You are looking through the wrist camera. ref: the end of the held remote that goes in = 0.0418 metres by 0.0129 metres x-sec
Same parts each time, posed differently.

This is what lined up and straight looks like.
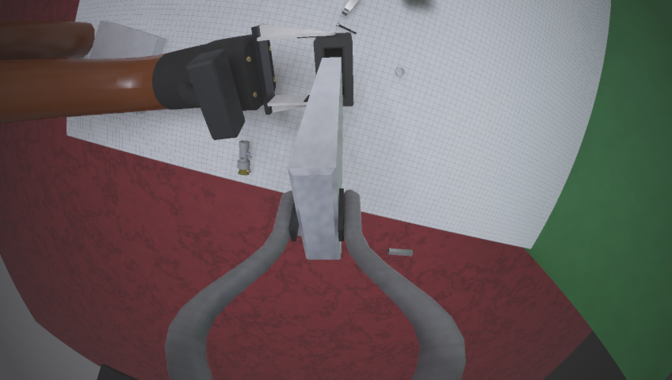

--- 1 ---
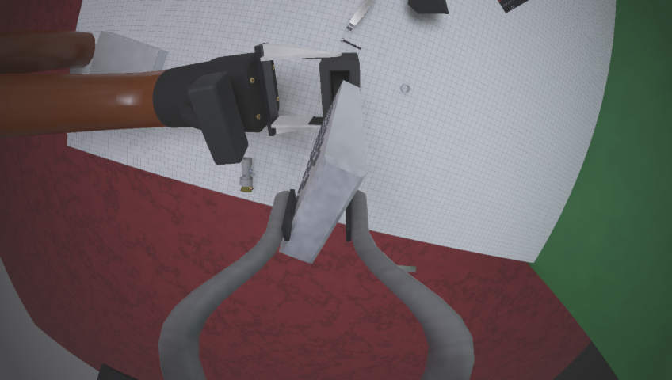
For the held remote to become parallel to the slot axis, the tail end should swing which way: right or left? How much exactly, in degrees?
2° right

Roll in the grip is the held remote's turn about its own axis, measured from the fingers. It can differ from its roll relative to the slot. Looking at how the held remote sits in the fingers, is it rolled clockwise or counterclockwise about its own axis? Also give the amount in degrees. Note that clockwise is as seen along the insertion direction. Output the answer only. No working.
27° clockwise

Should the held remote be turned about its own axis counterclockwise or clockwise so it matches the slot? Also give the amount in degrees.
27° counterclockwise

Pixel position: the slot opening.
(340, 97)

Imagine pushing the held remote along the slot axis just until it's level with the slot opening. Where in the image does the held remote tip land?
(339, 101)

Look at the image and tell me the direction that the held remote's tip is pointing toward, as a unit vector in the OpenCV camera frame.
[0.06, -0.53, 0.84]

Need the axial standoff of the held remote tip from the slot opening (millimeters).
14

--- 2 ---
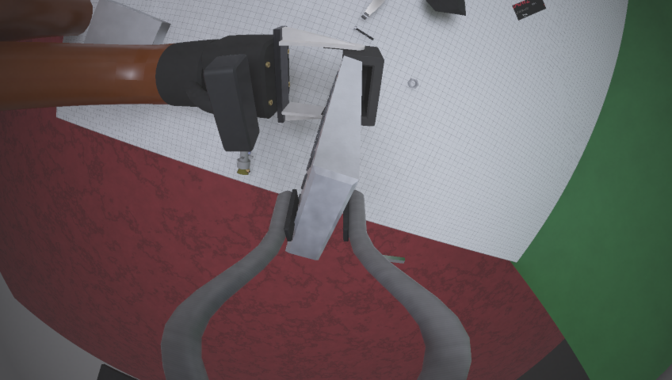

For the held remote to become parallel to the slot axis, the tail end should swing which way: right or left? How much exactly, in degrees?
3° right

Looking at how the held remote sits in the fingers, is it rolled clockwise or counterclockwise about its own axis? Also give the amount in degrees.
20° clockwise

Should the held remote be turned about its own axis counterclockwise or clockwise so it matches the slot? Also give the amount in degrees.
15° counterclockwise

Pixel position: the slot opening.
(360, 92)

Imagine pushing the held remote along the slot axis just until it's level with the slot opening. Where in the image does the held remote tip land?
(343, 79)

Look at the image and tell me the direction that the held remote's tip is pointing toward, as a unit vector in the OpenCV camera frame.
[0.09, -0.66, 0.75]

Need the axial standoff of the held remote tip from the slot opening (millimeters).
10

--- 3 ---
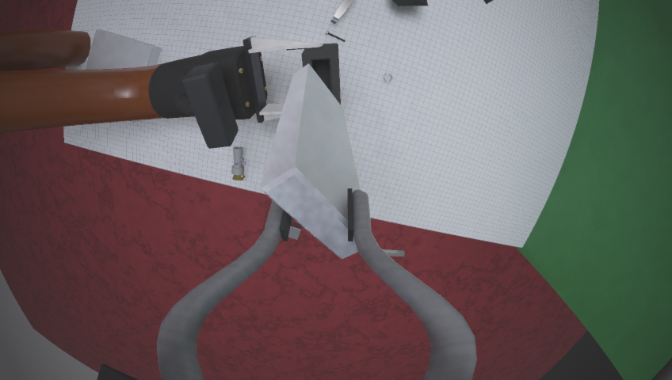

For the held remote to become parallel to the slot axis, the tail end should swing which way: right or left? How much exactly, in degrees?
3° left

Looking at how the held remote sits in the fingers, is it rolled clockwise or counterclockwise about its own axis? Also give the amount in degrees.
32° counterclockwise

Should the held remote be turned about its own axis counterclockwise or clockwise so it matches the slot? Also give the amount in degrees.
32° clockwise

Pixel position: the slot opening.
(322, 84)

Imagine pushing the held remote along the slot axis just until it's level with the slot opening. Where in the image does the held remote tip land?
(321, 76)

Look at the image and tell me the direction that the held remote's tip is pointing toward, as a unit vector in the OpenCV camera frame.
[-0.06, -0.63, 0.78]

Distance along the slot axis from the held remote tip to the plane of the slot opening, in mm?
Can't tell exactly at this size: about 24 to 48 mm. A closer look would settle it.

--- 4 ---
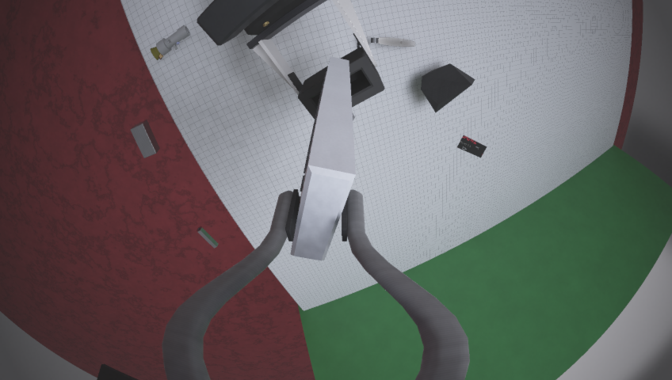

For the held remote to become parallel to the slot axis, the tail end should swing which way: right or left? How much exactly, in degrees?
0°

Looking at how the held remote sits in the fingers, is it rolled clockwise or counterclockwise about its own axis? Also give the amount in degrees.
16° clockwise

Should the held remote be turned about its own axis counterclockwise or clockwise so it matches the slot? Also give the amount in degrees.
44° clockwise

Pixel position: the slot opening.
(340, 92)

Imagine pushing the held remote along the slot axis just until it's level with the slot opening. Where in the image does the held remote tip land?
(332, 83)

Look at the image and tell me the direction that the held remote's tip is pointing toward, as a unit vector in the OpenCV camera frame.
[0.03, -0.66, 0.75]

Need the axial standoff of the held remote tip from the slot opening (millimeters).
3
